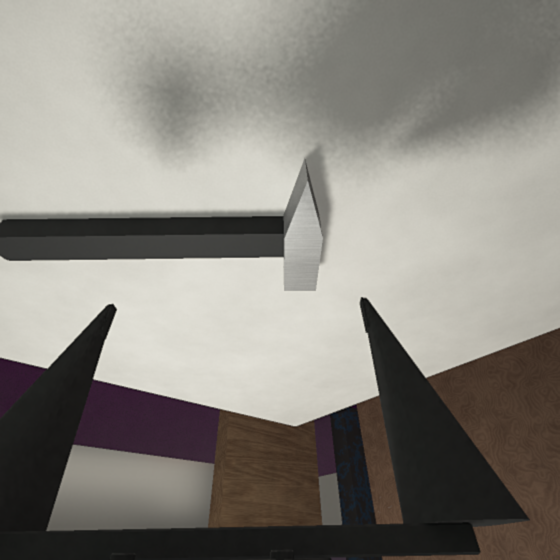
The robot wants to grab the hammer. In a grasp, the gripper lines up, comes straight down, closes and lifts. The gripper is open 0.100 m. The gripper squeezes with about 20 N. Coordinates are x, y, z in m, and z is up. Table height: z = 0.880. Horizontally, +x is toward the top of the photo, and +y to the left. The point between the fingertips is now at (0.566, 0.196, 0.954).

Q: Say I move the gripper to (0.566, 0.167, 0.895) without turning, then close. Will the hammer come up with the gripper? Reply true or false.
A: true

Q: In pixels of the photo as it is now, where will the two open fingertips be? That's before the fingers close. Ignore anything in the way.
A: (207, 213) and (396, 208)

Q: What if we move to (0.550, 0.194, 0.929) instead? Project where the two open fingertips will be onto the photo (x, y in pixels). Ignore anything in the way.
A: (149, 282) and (349, 277)

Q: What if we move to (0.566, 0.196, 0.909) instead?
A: (143, 232) and (344, 227)

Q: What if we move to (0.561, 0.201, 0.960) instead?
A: (105, 323) and (349, 317)

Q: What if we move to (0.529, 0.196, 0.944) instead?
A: (149, 331) and (343, 326)

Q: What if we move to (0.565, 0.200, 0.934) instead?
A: (121, 270) and (343, 265)

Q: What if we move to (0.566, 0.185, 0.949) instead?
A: (147, 294) and (384, 288)

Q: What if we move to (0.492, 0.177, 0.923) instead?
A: (205, 332) and (360, 328)

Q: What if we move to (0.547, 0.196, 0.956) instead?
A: (129, 333) and (353, 327)
